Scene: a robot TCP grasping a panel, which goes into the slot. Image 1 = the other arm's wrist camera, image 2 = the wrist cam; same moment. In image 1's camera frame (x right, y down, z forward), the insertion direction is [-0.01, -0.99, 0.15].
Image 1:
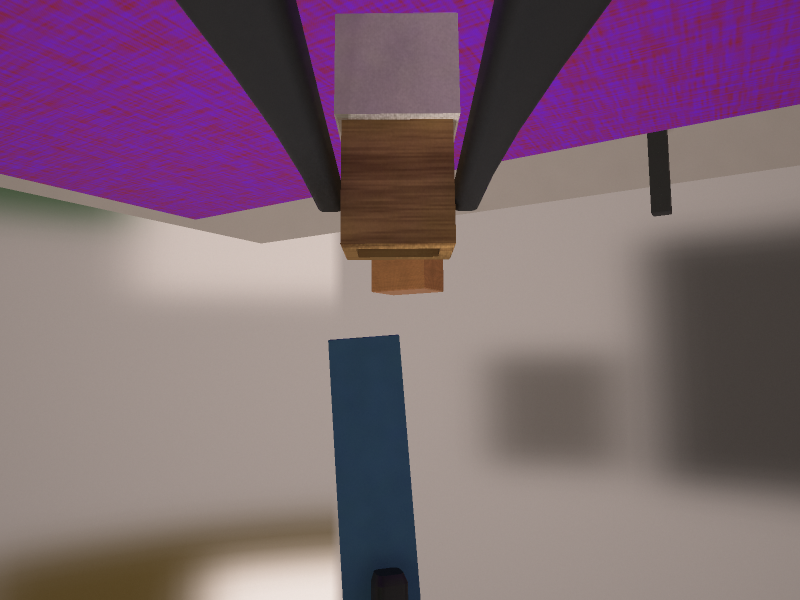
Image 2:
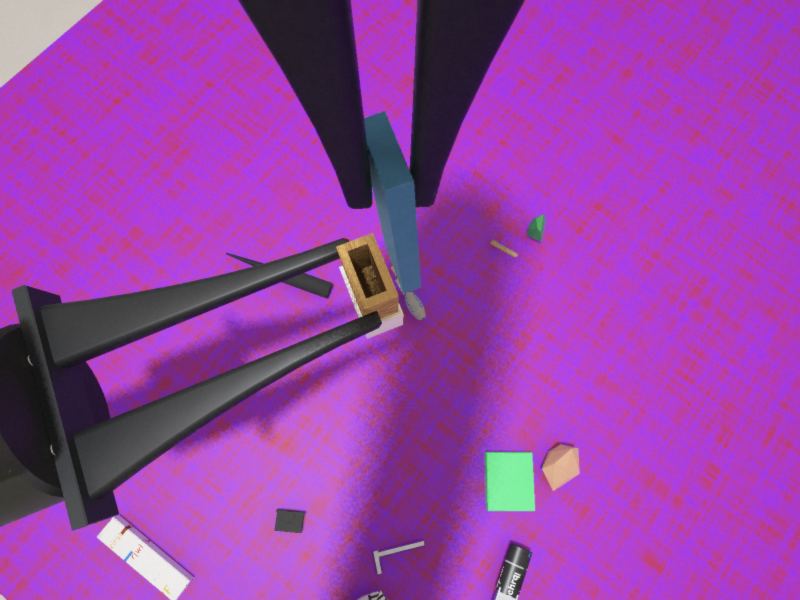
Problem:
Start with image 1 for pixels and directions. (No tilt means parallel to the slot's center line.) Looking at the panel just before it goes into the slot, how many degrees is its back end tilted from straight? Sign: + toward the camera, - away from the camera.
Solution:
+2°
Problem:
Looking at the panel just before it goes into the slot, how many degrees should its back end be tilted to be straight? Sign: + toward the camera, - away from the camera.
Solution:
-2°
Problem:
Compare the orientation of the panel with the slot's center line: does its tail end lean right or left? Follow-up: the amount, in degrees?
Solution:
4° right
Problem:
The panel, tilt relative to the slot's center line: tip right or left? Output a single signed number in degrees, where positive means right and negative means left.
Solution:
-4
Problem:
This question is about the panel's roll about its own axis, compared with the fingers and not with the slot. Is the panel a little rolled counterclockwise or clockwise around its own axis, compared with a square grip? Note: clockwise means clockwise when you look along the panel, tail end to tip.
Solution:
counterclockwise
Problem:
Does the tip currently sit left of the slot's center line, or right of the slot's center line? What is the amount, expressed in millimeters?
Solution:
8.2 mm left
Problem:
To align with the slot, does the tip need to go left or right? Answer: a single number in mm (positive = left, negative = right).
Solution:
-8.2
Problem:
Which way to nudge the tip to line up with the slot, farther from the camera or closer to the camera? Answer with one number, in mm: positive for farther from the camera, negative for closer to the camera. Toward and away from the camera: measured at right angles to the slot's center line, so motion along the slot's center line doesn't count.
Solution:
-10.7
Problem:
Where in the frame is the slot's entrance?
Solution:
(398, 253)
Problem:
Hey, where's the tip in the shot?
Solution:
(364, 338)
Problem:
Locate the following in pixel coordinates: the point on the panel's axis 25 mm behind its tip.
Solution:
(371, 443)
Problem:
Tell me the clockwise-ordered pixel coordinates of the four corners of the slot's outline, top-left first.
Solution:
(356, 249), (440, 248), (437, 256), (358, 257)
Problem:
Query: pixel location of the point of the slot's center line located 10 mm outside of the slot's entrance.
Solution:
(398, 295)
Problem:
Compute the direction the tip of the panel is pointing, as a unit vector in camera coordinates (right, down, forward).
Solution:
[-0.08, -0.98, 0.19]
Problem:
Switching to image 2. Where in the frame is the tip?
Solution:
(403, 267)
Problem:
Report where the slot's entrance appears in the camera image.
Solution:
(366, 270)
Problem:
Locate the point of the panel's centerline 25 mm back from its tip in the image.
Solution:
(398, 237)
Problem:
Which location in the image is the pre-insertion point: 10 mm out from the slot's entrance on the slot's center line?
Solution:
(365, 262)
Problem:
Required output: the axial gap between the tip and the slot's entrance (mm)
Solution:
18.9
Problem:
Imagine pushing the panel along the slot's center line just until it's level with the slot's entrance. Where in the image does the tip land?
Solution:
(402, 281)
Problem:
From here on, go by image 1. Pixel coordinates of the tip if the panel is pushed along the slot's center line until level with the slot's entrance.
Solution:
(364, 263)
